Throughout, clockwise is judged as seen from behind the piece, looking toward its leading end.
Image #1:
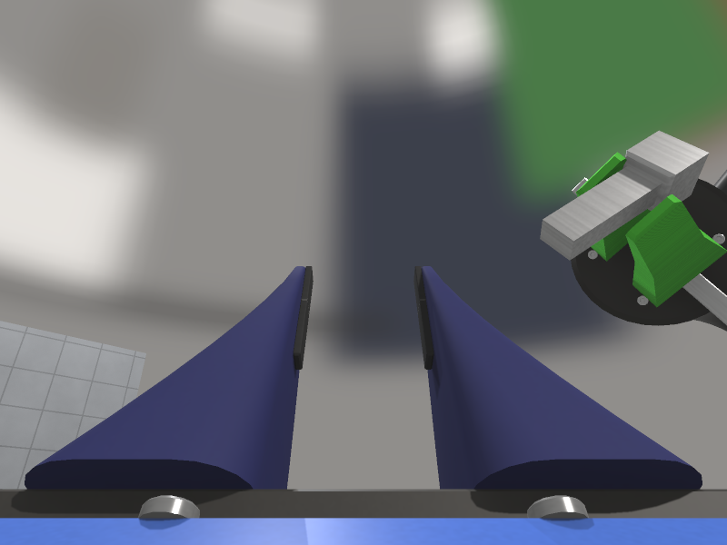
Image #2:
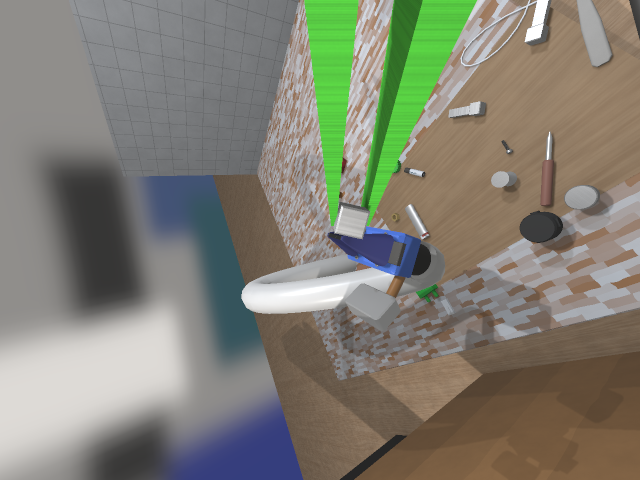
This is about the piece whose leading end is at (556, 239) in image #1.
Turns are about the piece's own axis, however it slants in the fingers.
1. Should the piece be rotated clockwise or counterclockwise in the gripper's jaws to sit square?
counterclockwise
